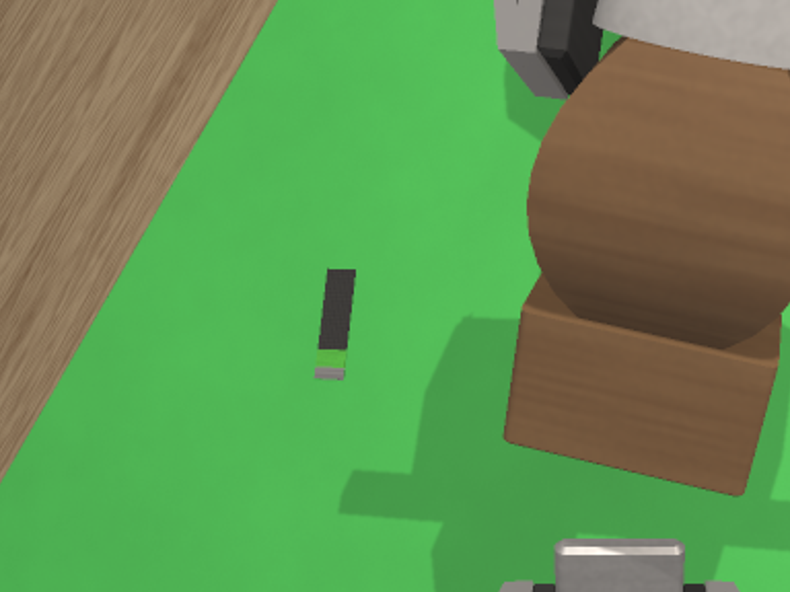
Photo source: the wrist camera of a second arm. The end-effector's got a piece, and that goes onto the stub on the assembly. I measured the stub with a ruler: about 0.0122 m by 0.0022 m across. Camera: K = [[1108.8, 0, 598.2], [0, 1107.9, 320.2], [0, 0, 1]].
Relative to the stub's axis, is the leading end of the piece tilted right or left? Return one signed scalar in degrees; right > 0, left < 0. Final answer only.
-9
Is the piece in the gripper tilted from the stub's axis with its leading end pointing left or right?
left
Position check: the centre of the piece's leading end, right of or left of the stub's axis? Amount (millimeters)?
1 mm right
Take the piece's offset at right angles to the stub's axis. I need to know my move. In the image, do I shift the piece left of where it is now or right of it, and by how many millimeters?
Left of it, 1 mm
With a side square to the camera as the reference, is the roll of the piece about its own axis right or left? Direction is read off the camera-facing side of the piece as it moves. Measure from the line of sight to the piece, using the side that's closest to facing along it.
left
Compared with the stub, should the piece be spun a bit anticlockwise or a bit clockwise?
anticlockwise
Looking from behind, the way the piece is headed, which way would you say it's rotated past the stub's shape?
Clockwise.
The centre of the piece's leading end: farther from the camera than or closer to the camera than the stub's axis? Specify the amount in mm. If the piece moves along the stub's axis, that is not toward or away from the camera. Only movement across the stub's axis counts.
1 mm closer
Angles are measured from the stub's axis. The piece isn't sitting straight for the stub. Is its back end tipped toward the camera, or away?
Away
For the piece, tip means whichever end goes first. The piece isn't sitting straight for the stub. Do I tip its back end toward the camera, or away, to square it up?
Toward
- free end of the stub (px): (619, 542)
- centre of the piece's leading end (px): (630, 438)
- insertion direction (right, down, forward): [0.00, 0.88, 0.48]
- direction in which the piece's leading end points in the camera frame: [-0.16, 0.88, 0.44]
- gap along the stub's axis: 13 mm
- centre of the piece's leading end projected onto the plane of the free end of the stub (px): (628, 552)
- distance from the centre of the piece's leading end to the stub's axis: 2 mm
